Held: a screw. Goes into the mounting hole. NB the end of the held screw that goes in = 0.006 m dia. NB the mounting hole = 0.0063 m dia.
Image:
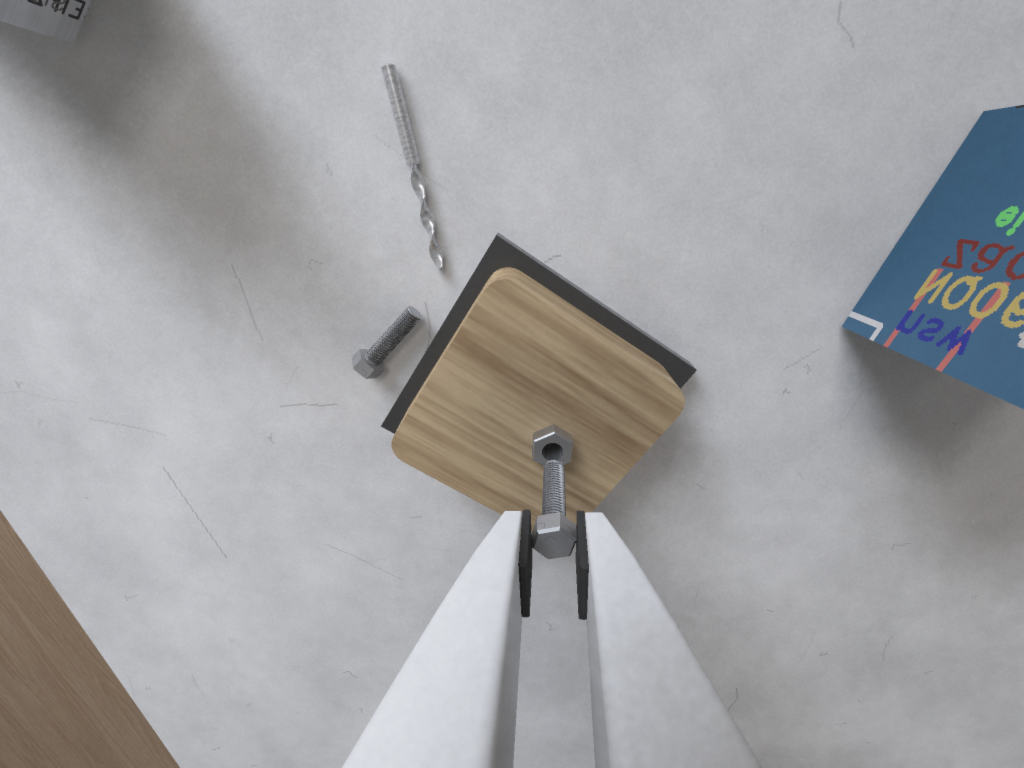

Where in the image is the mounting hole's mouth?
[552, 452]
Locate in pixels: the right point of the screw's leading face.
[564, 467]
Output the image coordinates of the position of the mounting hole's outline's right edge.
[563, 451]
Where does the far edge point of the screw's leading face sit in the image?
[554, 476]
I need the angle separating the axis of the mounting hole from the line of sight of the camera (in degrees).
32°
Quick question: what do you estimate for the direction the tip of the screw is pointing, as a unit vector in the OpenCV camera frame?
[0.08, -0.46, 0.88]
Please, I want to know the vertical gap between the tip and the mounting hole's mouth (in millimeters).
8.2 mm
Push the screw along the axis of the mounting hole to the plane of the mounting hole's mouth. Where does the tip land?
[552, 452]
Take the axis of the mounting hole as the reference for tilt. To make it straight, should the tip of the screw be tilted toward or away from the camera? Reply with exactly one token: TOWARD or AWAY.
AWAY
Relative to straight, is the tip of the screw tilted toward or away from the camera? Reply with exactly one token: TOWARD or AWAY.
TOWARD
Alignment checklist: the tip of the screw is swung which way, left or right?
right
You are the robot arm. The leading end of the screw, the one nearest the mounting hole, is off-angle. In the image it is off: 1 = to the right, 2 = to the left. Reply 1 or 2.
1
